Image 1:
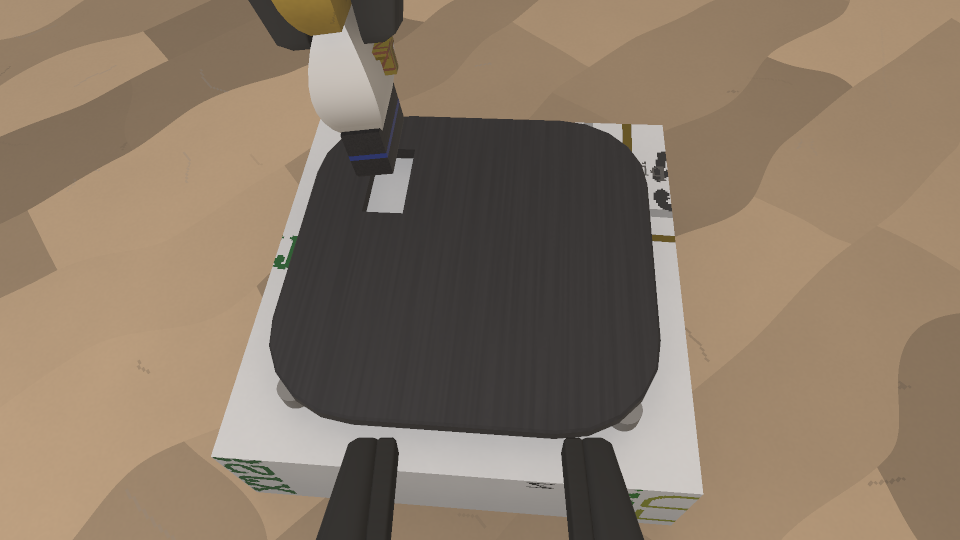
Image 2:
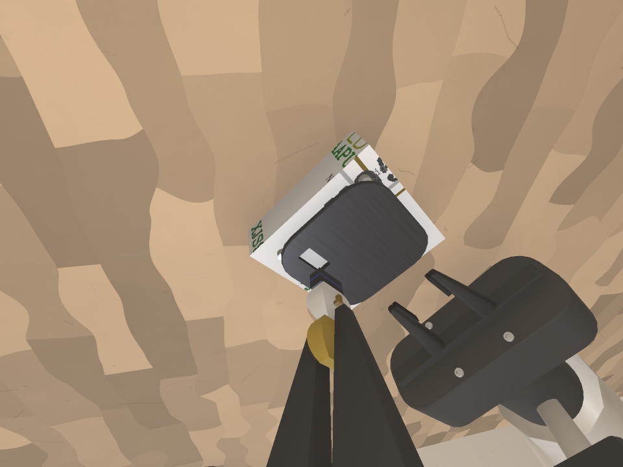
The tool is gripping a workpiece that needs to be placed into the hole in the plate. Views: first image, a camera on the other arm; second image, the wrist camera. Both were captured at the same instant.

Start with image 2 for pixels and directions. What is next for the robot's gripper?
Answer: Tilt the workpiece's tail end 9° right, pivoting on its tip. Turn it 3° clockwise, as seen from its tail end. Shift the workpiece 2.2 mm left and 2.1 mm to the near side. Then guide it straight in.

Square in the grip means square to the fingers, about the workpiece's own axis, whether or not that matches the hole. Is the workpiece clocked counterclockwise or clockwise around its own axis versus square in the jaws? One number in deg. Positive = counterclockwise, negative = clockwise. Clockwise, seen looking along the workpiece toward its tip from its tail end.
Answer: 3
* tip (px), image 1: x=382, y=147
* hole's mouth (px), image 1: x=389, y=179
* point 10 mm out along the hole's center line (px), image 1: x=380, y=140
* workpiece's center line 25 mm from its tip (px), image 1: x=333, y=8
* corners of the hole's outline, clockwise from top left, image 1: x=377, y=148, x=415, y=149, x=402, y=213, x=361, y=211
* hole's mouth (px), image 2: x=314, y=260
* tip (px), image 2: x=325, y=278
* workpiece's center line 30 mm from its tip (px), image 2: x=332, y=336
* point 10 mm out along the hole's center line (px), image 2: x=319, y=275
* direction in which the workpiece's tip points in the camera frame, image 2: [-0.05, -0.58, 0.81]
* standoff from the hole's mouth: 11.2 mm
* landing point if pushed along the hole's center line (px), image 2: x=320, y=262
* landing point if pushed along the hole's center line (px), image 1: x=392, y=191
